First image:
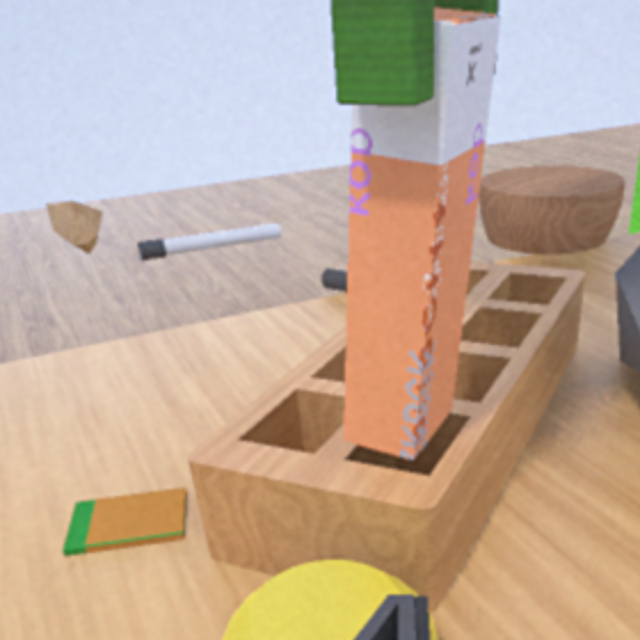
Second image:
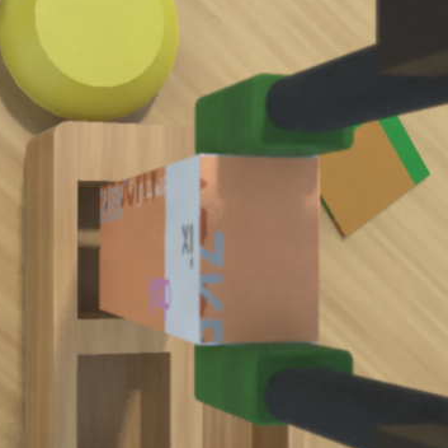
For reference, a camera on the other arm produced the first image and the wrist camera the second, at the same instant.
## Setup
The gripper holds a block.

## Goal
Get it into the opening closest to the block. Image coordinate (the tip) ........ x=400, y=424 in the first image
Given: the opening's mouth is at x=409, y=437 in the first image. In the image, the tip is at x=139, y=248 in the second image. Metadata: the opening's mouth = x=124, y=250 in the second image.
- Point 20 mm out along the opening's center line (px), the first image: x=407, y=361
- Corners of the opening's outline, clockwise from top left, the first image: x=393, y=403, x=471, y=416, x=429, y=476, x=343, y=459
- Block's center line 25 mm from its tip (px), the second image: x=165, y=248
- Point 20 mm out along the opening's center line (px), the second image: x=153, y=250
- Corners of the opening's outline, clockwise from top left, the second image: x=77, y=180, x=170, y=182, x=170, y=317, x=77, y=319
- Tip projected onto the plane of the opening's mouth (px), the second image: x=135, y=248
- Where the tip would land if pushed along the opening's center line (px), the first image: x=400, y=436
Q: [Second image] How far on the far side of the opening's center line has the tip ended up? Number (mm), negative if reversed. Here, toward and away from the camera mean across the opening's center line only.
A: 2.4
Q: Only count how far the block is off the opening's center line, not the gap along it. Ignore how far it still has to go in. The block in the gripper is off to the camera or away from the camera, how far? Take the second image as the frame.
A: Away from the camera, 2.4 mm.
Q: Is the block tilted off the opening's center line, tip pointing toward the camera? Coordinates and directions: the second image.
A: No
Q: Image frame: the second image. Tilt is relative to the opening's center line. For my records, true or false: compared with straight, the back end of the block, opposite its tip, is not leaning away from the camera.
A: True
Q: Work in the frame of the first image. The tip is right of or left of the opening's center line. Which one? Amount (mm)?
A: Left, 2.4 mm
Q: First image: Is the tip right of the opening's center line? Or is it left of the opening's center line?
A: Left
